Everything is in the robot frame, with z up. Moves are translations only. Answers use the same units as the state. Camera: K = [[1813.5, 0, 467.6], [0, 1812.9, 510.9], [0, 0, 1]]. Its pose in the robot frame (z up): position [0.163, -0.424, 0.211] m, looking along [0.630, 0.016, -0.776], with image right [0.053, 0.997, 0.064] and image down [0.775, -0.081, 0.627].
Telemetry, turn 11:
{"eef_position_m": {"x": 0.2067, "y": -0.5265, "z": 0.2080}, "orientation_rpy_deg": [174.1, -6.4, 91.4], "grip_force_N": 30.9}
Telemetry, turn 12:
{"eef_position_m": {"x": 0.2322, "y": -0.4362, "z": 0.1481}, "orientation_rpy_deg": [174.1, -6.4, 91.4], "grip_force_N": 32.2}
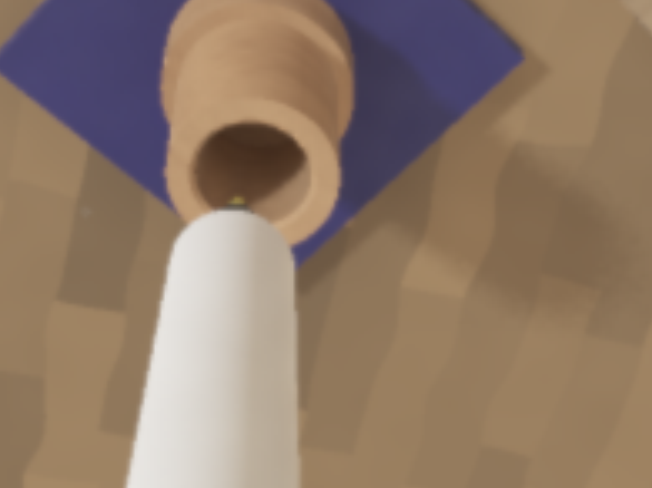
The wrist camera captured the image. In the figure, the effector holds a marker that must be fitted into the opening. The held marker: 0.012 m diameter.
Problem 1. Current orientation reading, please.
[174.1, -6.4, 91.4]
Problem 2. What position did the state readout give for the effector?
{"x": 0.2322, "y": -0.4362, "z": 0.1481}
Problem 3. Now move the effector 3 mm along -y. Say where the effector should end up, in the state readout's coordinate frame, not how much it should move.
{"x": 0.2322, "y": -0.4392, "z": 0.1481}
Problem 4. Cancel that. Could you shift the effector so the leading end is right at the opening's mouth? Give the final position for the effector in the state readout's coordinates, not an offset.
{"x": 0.2365, "y": -0.4355, "z": 0.1343}
